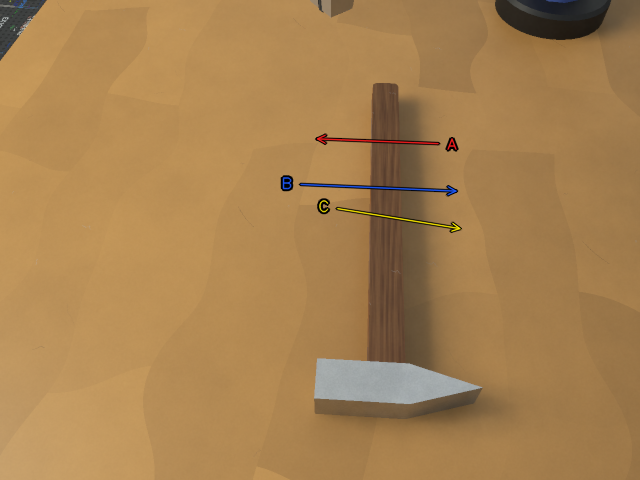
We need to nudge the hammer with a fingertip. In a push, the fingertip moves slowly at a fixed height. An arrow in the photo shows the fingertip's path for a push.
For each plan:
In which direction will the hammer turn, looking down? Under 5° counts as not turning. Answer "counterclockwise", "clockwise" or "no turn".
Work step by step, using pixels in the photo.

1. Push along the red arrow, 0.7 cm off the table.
Center of mass: [381, 355]
Path: [438, 143] to [317, 138]
Looking along the push, its line passes 15.8 cm right of the center of mass.
Pushing on the right turns it counterclockwise.
Answer: counterclockwise
